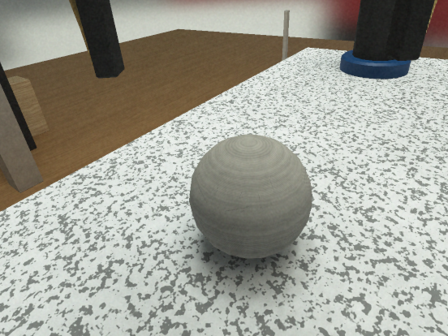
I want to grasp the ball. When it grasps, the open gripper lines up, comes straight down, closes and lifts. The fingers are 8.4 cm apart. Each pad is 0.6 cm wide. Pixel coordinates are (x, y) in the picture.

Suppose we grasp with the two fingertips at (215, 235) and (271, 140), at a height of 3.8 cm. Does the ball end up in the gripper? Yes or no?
Yes
